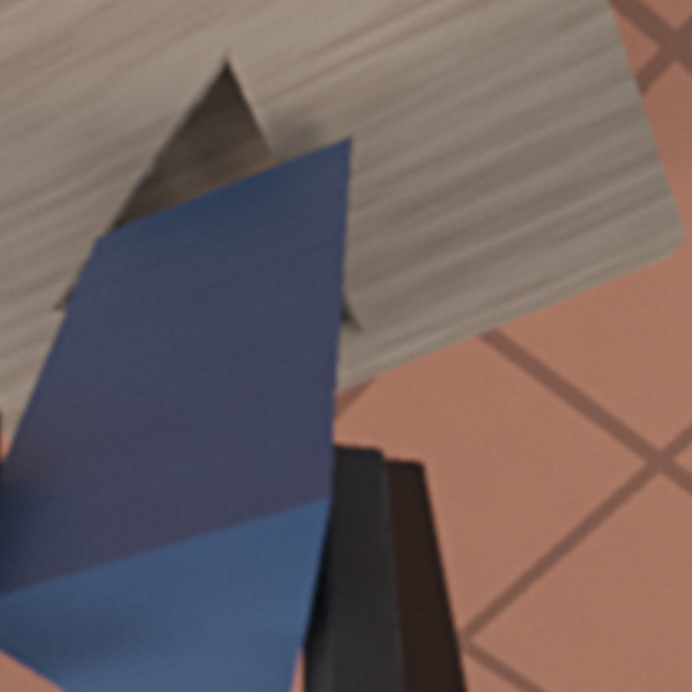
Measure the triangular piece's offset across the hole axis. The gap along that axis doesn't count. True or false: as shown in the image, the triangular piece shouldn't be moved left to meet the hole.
False

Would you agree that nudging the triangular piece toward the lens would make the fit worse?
No

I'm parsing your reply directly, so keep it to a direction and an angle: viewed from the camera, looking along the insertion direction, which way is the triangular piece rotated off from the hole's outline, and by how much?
clockwise 32°

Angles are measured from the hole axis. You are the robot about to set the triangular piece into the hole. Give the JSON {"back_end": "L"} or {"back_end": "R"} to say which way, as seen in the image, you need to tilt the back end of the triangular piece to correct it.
{"back_end": "R"}

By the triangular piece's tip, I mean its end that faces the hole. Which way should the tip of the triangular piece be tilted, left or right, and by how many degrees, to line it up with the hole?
Left, 5 degrees

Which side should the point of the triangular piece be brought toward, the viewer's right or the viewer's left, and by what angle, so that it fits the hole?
The viewer's left, 5°

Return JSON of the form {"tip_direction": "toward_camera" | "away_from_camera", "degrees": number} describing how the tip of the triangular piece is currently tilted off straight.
{"tip_direction": "toward_camera", "degrees": 2}

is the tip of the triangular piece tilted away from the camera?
no

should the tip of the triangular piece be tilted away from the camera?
yes
